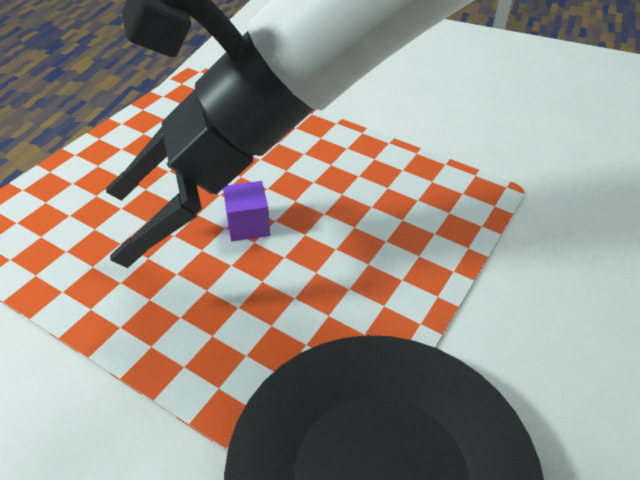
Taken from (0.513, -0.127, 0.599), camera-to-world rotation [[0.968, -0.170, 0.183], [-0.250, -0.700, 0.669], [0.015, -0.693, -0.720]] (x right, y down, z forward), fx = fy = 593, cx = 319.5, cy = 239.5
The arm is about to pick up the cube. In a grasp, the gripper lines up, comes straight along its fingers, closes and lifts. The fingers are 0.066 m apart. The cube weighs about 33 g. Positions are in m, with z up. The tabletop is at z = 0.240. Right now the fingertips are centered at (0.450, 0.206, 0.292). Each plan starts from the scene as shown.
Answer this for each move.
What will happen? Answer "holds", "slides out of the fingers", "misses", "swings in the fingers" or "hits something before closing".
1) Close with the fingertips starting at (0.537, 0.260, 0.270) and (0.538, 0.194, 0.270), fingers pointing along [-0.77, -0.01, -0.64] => holds
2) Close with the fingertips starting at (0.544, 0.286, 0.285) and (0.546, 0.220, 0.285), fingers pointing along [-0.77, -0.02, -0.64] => misses
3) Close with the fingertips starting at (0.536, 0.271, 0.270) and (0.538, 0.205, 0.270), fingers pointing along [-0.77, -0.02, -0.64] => holds
